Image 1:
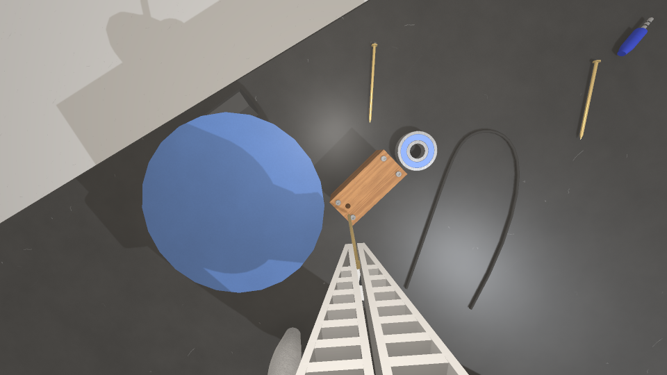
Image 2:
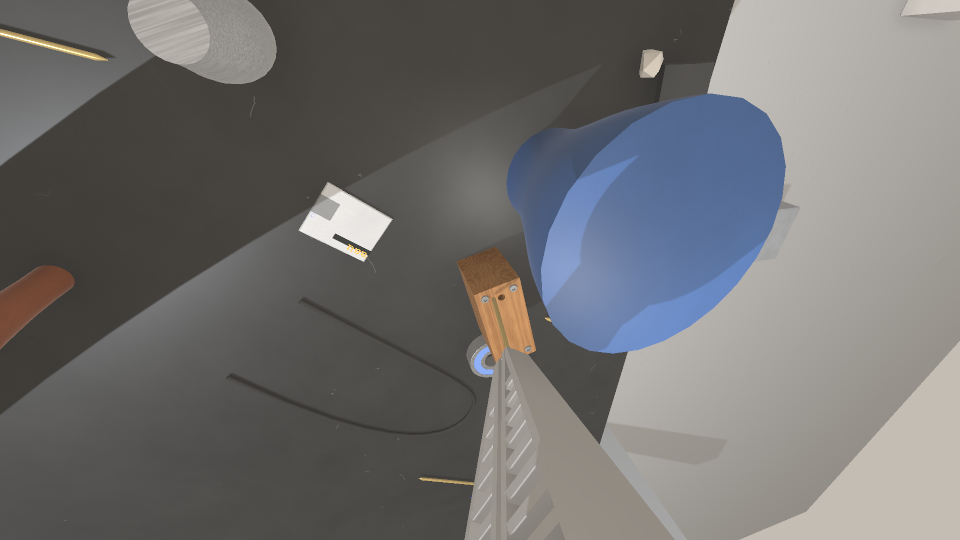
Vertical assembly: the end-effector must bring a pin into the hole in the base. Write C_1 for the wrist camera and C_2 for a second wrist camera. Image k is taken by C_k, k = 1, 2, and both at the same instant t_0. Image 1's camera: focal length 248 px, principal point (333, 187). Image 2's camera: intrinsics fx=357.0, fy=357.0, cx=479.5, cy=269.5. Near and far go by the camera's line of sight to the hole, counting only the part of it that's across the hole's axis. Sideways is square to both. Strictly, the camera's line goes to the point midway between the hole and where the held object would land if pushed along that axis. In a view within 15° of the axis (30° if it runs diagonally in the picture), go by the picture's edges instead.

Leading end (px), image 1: (348, 213)
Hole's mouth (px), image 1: (347, 206)
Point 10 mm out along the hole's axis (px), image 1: (348, 208)
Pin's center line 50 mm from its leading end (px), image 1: (354, 244)
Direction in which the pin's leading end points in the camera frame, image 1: [-0.02, -0.32, 0.95]
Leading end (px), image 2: (493, 296)
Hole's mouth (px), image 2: (501, 297)
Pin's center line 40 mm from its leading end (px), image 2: (504, 337)
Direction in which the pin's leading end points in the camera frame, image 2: [-0.11, -0.44, 0.89]
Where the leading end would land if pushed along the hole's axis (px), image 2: (492, 295)
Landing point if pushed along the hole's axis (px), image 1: (348, 213)

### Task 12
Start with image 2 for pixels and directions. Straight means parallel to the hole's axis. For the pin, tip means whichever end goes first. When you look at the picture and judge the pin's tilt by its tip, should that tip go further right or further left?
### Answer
The tip should go further left.

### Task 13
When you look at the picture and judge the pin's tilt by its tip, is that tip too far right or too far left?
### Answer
The tip is too far right.

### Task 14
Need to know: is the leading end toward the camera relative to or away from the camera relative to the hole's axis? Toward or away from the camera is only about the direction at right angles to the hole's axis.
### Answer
Toward

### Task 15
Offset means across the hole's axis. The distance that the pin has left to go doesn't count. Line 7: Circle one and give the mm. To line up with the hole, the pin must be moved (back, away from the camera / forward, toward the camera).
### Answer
Back, away from the camera, 5 mm

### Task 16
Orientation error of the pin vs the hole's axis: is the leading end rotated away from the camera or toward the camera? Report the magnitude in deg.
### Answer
Away, 8°

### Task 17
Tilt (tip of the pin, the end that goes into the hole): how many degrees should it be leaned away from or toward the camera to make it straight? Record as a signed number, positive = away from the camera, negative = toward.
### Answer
-8°
